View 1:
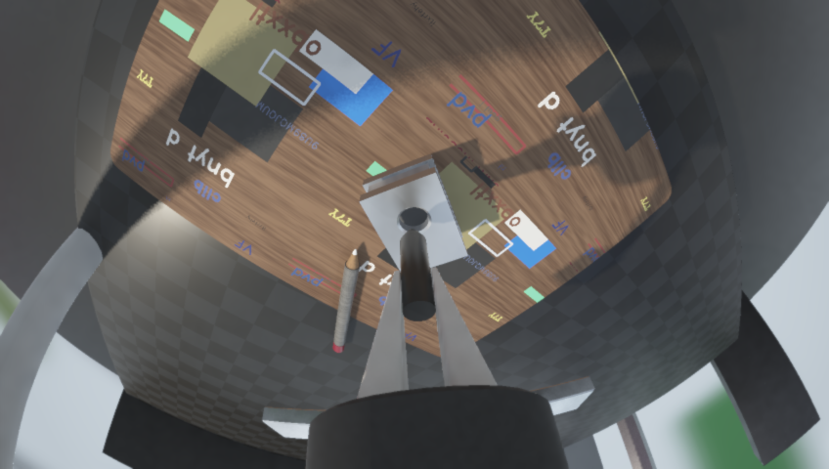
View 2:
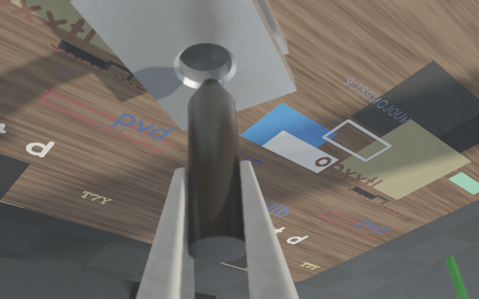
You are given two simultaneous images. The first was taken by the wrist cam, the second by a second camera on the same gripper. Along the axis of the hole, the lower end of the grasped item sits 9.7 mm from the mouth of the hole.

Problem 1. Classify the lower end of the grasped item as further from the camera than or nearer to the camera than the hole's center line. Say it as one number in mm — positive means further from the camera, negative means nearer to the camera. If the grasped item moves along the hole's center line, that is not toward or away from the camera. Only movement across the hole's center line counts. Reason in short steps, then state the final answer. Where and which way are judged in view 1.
View 1: tip at [412, 232], hole at [414, 221]
View 2: tip at [211, 85], hole at [205, 67]
Let g be the gap along the axis, d the offset away from view 1's camera, and s the offset to the right in view 1
s ≈ -1.7 mm
In view 1 it looks 6.4 mm out along the axis: 0.57 g + 0.82 d + 0.01 s = 6.4
In view 2 it looks 5.7 mm out along the axis: 0.68 g - 0.73 d + 0.09 s = 5.7
Solving: g = 9.7 mm, d = 1.1 mm
Answer: 1.1
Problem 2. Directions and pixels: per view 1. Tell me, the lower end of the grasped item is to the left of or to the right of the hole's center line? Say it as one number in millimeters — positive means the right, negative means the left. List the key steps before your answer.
Tip at [412, 232], hole at [414, 221]
Gap along the axis ≈ 9.7 mm
Pushed straight in, it lands at [411, 223]
Its miss has a component of 2.8 px to the left
Scale that way ≈ 1.7 px/mm
Offset = 2.8 / 1.7 = 1.6 mm
Answer: -1.6
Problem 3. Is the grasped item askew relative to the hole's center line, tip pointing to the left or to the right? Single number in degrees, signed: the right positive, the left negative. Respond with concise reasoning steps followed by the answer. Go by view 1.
Tip at [412, 232]
50 mm back along its center line: [418, 300]
If it were straight, that would be at [417, 300]
The difference has a component of 0.7 px to the right
At about 2.26 px/mm, that's 0.7 / 2.26 = 0.3 mm
Its rear end leans asin(0.3 / 50) = 0° that way
Answer: 0
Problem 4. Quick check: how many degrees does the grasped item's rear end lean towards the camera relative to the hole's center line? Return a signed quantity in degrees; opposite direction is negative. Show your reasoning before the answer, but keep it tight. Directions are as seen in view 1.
If it were straight, the grasped item would be seen about 37° from end-on
It's seen about 37° from end-on
Its rear end leans 37 - 37 = 0°
Answer: 0
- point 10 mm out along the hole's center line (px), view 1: [415, 231]
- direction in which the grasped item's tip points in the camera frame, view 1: [-0.09, -0.61, 0.79]
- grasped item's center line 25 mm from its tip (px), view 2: [213, 148]
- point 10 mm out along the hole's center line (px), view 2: [206, 88]
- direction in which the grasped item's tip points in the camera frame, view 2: [-0.07, -0.79, 0.61]
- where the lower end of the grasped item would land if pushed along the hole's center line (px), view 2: [209, 64]
